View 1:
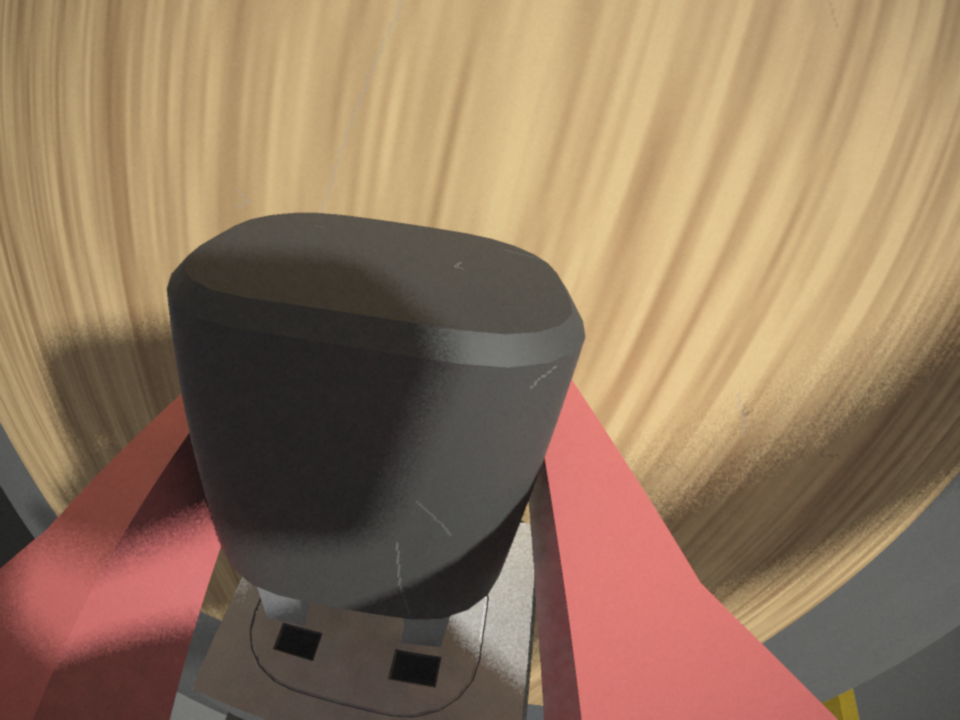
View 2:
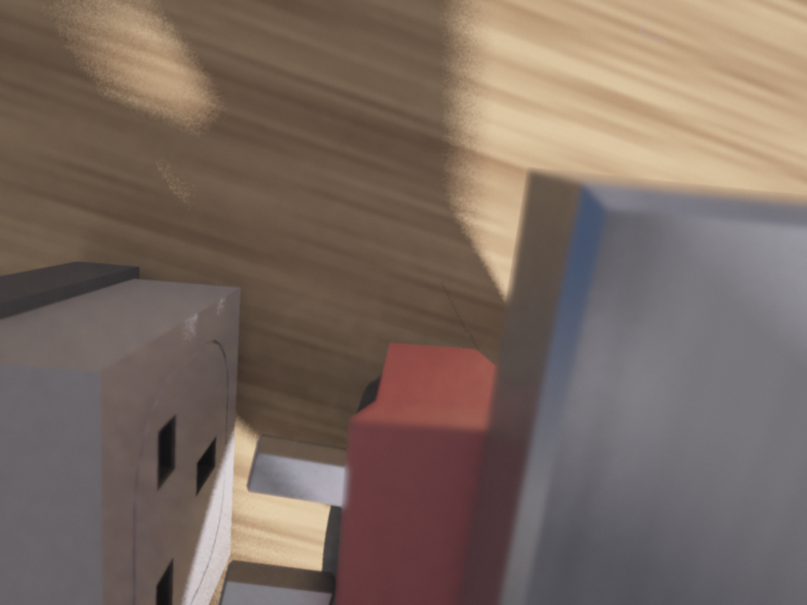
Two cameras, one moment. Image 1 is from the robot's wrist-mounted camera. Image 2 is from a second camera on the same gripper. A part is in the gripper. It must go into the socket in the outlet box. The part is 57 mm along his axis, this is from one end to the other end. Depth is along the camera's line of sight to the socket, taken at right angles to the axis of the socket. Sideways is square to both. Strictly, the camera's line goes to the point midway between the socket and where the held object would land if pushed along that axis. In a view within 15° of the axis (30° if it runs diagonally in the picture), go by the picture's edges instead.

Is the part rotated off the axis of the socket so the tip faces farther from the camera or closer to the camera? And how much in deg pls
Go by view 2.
10 deg closer

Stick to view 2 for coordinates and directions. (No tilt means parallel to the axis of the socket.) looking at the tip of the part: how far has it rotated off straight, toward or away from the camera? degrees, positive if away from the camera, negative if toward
-10°

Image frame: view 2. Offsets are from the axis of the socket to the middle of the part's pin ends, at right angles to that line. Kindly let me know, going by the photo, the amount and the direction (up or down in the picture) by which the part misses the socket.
Up, 1.2 mm

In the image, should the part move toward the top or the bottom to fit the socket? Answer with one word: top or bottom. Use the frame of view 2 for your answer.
bottom

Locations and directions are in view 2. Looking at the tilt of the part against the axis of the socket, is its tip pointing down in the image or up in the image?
up

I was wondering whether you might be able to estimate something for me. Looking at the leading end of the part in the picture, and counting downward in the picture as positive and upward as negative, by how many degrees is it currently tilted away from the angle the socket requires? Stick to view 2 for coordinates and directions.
-5°

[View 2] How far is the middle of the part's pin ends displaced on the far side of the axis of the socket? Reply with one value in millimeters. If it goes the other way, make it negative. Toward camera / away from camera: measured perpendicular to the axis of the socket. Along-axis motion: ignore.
2.1

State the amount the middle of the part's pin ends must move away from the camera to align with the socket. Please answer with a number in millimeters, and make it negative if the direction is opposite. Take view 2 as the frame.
-2.1

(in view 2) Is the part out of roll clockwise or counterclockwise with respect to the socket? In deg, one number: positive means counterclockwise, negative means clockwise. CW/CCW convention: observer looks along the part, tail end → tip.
7

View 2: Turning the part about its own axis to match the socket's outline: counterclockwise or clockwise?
clockwise
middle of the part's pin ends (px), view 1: (362, 579)
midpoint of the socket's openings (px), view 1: (367, 610)
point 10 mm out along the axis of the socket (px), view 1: (356, 586)
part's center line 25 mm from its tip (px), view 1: (365, 482)
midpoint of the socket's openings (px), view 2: (190, 488)
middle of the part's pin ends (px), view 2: (247, 483)
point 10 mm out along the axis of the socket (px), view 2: (256, 492)
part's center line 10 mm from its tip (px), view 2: (309, 493)
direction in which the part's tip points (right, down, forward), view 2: [-0.95, -0.23, -0.20]
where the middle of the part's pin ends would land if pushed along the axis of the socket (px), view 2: (196, 480)
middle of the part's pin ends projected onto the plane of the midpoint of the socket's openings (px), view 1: (370, 599)
